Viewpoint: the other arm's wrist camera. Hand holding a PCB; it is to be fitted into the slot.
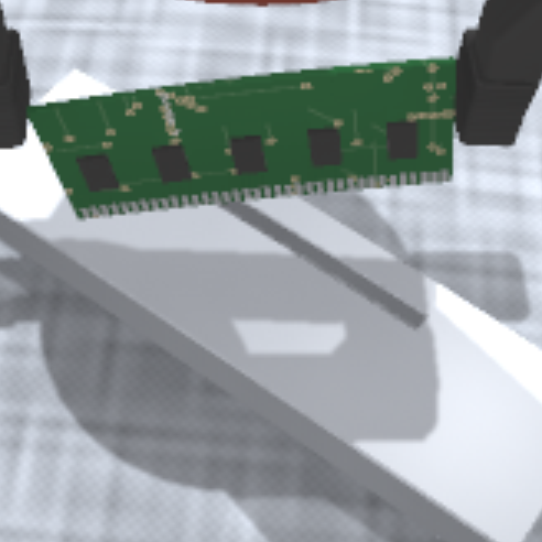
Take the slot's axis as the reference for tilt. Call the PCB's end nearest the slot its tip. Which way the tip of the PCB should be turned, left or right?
It should be turned to the left.

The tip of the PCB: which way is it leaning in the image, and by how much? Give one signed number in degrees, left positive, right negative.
-9°

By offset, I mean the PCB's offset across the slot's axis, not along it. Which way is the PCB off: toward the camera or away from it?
Toward the camera, 3 mm.

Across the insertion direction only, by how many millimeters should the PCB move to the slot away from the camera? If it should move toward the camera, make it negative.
+3 mm

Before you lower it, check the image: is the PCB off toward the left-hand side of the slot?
Yes

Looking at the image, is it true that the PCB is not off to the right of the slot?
Yes

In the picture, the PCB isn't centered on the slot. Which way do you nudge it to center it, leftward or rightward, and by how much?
Rightward, 1 mm

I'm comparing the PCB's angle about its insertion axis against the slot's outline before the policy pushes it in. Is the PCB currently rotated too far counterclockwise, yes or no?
Yes.
